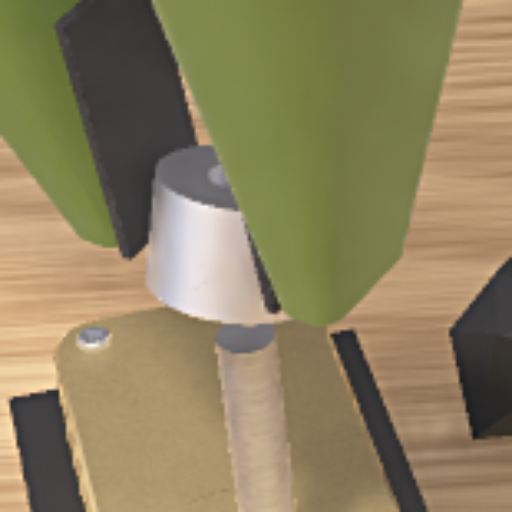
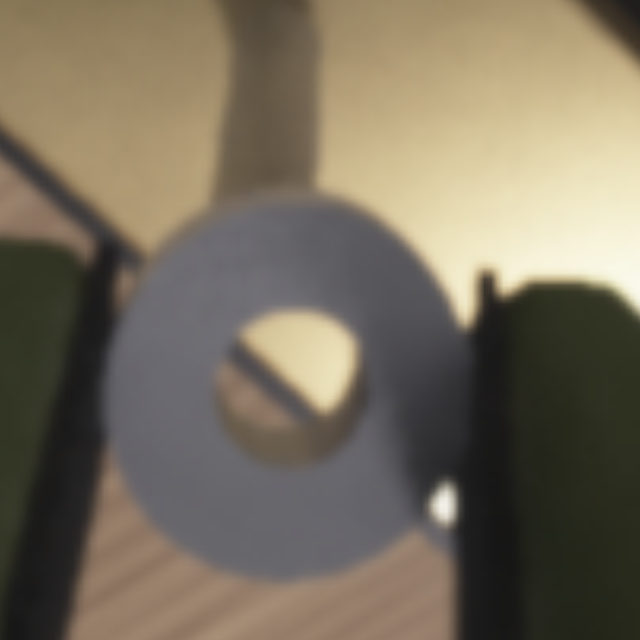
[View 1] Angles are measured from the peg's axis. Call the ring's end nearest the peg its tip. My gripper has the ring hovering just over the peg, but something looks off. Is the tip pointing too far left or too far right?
Too far left.
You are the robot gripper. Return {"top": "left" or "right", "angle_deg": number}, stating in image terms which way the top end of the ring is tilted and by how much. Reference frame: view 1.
{"top": "right", "angle_deg": 13}
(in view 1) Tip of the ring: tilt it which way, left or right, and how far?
13° to the right
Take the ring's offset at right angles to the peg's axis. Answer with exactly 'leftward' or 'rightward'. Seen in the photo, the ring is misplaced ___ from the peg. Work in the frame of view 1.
leftward
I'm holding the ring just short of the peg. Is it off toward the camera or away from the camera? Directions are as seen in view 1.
It's off toward the camera.
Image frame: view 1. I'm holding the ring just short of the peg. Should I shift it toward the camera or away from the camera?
I should shift it away from the camera.
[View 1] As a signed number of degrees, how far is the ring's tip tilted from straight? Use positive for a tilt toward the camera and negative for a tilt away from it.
+10°
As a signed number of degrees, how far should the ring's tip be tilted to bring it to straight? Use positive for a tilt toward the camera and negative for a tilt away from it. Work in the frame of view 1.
-10°
